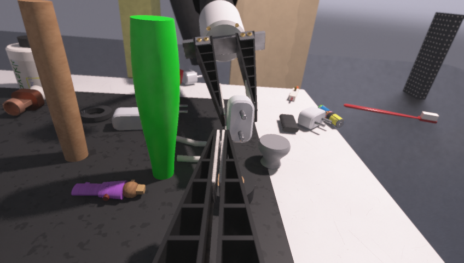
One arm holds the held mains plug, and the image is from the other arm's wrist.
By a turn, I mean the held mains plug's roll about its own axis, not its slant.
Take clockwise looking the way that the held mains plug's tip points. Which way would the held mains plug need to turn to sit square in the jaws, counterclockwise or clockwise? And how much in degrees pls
10° clockwise
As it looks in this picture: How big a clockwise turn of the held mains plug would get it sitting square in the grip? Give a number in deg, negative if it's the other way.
-10
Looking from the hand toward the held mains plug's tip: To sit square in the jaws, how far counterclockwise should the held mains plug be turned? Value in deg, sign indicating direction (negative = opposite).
-10
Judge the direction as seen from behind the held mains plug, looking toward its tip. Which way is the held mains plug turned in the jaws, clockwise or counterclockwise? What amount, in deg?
10° counterclockwise
